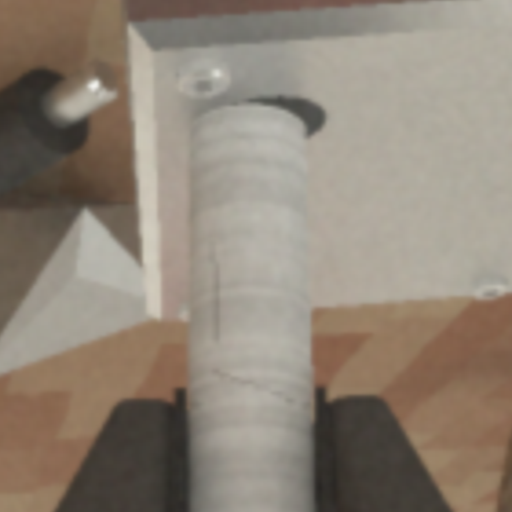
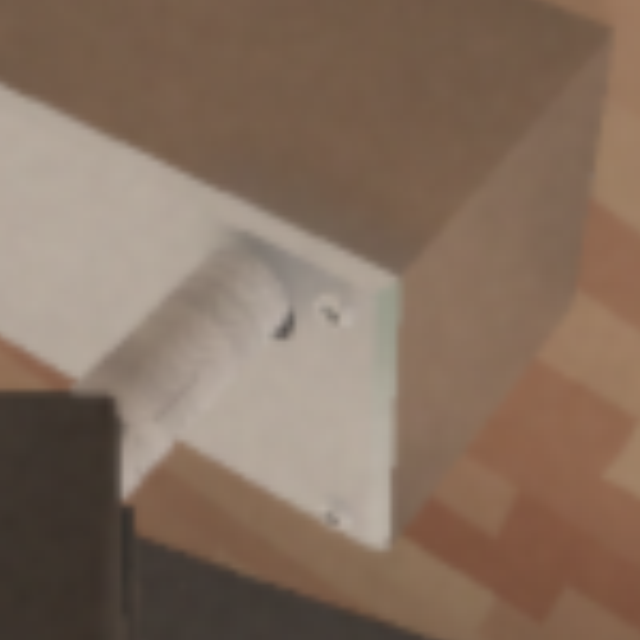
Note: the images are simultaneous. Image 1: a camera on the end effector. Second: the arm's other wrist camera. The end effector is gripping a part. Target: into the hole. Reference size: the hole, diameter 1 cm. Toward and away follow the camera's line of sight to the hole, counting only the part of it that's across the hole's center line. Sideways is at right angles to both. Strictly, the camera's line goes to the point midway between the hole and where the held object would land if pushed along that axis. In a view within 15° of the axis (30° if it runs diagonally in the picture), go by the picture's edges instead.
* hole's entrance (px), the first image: [267, 123]
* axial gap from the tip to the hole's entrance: 0.6 mm
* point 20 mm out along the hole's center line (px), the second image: [119, 438]
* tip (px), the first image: [247, 133]
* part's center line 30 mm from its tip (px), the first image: [251, 479]
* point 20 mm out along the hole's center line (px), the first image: [293, 350]
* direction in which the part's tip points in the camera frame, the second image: [0.52, -0.56, 0.65]
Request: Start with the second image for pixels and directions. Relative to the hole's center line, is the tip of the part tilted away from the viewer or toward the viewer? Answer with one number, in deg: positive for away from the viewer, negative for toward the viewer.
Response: 6
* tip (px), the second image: [243, 290]
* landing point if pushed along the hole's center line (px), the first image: [246, 127]
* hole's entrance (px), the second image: [251, 300]
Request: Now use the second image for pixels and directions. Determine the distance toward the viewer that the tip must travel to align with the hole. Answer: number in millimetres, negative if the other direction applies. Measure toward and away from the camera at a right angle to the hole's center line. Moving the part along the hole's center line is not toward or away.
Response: -1.4
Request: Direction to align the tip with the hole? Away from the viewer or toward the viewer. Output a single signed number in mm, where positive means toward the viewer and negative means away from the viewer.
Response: -1.4
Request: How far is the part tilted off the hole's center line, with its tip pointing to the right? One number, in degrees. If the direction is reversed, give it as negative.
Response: 0
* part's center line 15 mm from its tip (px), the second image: [151, 387]
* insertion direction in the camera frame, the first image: [-0.10, -0.95, 0.30]
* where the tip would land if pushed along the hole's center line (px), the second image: [247, 286]
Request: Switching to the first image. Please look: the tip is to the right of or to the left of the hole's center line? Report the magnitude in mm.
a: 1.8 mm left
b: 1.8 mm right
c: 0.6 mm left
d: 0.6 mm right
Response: a
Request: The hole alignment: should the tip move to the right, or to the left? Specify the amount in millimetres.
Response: right, 1.8 mm
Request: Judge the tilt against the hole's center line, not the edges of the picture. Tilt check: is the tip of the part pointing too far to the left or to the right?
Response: right
